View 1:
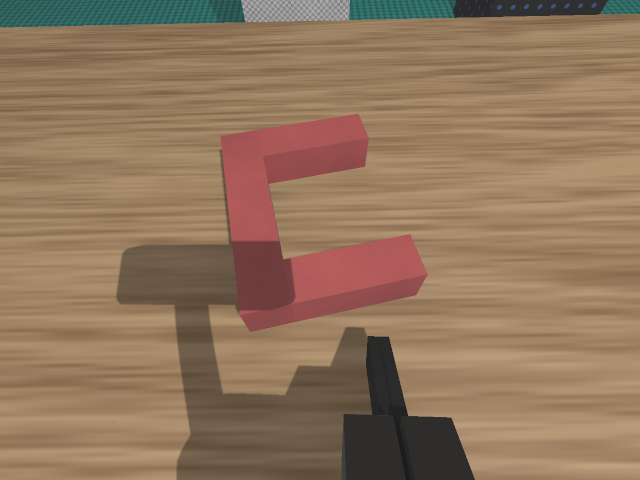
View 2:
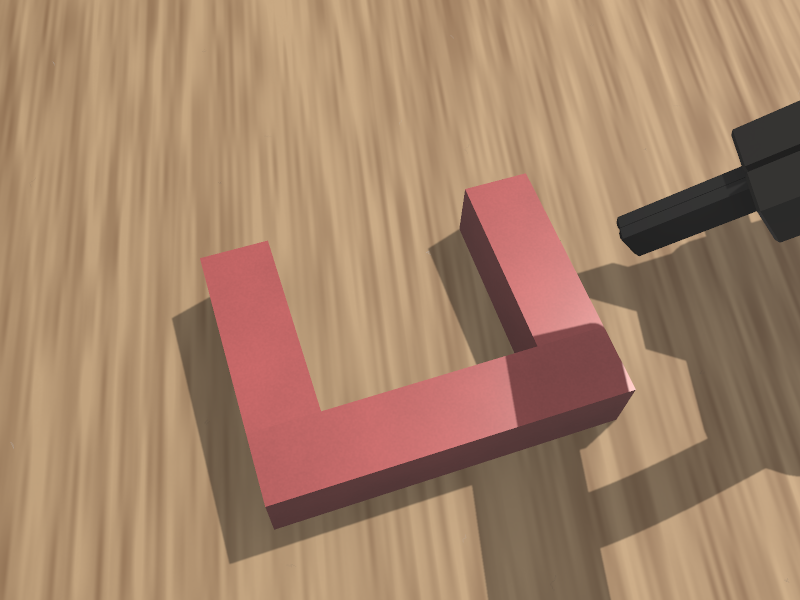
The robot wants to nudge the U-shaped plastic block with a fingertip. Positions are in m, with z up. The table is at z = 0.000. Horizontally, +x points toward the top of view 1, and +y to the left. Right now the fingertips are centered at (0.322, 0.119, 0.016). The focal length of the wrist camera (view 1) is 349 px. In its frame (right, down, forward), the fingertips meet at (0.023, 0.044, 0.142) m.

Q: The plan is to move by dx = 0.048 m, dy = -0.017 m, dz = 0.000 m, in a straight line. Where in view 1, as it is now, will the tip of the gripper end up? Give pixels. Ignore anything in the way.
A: (404, 246)

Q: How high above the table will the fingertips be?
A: 0.016 m

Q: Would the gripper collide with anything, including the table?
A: Yes.
